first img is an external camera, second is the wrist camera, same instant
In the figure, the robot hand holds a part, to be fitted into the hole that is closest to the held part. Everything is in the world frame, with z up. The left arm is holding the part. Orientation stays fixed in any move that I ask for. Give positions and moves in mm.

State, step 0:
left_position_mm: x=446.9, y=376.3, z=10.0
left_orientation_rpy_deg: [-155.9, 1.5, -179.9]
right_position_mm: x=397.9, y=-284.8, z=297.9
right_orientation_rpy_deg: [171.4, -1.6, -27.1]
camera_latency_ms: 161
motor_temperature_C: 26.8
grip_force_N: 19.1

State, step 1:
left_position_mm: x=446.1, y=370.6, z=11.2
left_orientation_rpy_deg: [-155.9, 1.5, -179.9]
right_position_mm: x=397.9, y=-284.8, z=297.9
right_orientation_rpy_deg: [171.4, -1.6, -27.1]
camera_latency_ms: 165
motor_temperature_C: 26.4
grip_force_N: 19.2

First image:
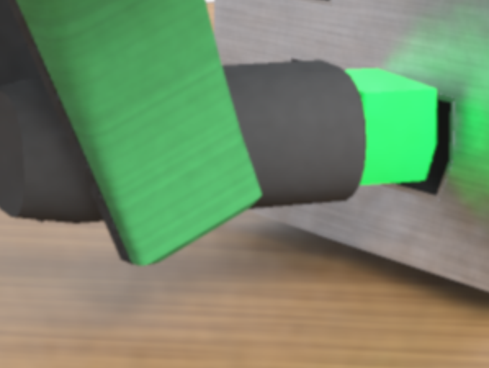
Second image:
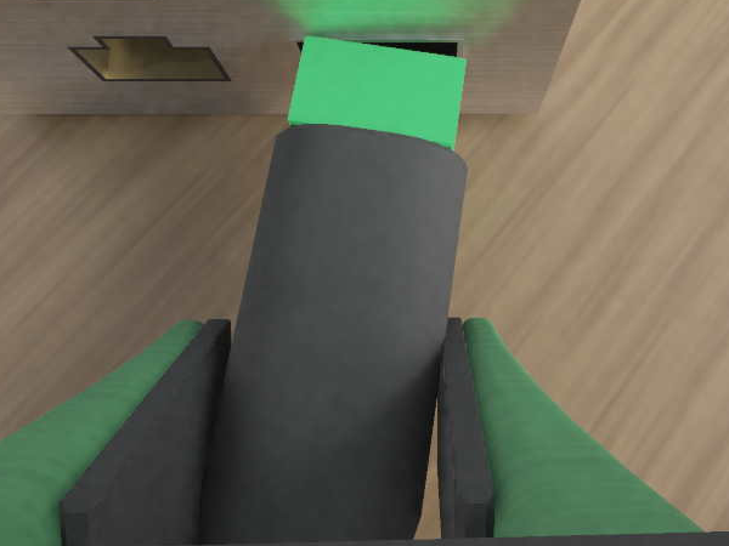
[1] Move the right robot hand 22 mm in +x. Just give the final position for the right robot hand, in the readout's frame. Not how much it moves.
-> x=419.9, y=-284.8, z=297.9
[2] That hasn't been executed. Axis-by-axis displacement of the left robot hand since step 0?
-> x=-0.8, y=-5.7, z=1.2
